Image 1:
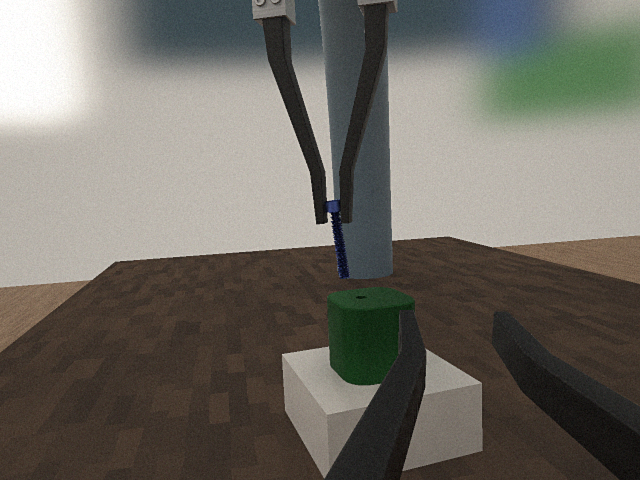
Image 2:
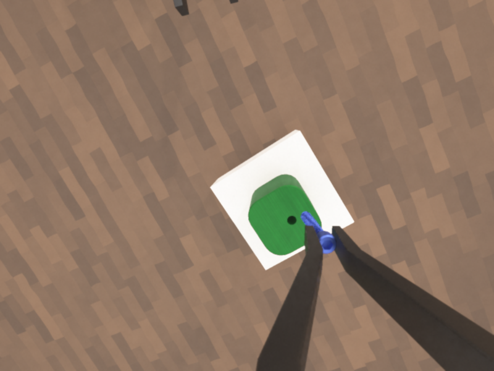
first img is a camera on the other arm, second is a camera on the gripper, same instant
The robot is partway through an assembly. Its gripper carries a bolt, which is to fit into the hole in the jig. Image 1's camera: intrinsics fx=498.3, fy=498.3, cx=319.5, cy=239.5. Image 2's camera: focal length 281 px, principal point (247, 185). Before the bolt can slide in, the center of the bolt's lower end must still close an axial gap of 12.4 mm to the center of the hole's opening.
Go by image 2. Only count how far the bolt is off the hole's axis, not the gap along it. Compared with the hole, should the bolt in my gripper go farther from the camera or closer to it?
It should go farther from the camera.
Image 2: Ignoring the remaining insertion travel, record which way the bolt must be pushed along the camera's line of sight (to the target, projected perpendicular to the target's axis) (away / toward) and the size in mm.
Away, 4.7 mm
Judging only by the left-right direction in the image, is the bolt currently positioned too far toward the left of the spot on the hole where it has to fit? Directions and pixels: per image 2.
No
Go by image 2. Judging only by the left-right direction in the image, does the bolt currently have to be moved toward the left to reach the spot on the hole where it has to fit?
Yes
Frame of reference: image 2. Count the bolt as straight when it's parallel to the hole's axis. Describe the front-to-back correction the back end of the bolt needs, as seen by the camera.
Leaning toward the camera
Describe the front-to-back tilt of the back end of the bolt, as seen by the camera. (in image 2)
Leaning away from the camera
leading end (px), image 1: (344, 277)
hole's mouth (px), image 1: (361, 297)
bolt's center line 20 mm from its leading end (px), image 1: (339, 240)
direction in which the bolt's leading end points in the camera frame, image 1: [0.16, 0.98, 0.10]
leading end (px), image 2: (305, 215)
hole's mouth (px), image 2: (291, 220)
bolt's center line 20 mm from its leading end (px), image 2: (314, 228)
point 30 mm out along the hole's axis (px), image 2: (296, 238)
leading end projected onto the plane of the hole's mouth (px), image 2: (302, 209)
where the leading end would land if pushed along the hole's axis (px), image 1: (345, 300)
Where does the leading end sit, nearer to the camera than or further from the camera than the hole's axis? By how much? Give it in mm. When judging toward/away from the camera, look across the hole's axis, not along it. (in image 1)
5.9 mm nearer
